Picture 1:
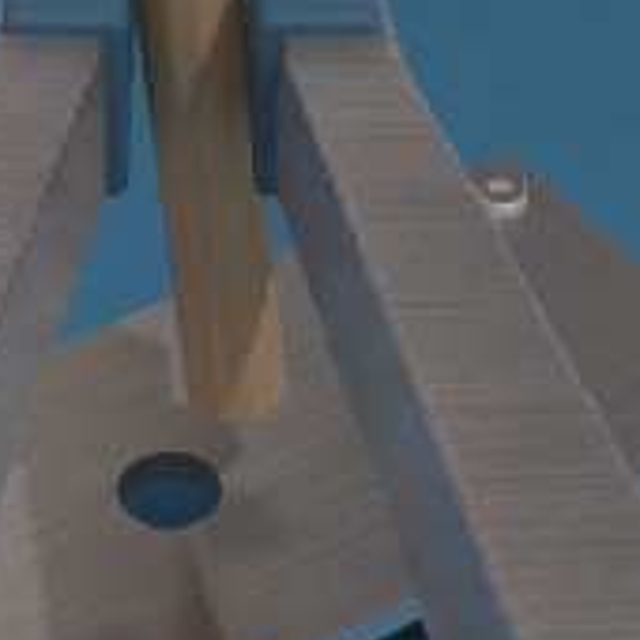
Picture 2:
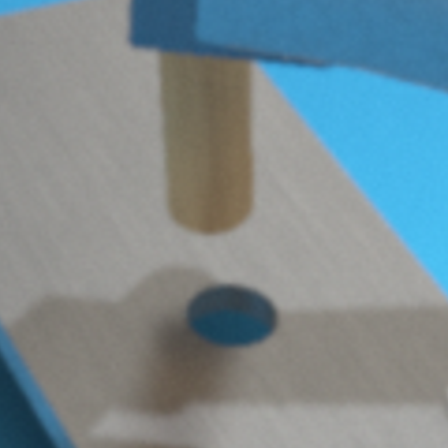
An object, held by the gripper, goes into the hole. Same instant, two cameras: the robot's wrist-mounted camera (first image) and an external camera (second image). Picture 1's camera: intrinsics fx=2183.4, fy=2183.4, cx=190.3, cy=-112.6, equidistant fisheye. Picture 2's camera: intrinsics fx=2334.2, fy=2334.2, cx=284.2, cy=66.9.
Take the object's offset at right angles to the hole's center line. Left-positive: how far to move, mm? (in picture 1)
5.5 mm

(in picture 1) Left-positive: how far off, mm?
-5.5 mm

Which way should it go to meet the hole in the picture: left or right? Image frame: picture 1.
Left

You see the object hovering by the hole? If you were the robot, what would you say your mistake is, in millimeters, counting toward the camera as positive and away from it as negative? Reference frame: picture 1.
-3.3 mm

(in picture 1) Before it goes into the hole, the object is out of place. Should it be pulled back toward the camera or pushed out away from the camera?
Pulled back

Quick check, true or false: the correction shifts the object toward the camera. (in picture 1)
True

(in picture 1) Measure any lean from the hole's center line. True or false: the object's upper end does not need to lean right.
false

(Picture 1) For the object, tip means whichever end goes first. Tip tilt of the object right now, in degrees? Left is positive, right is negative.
-6°

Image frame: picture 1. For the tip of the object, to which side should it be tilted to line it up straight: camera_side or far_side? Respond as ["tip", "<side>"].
["tip", "far_side"]
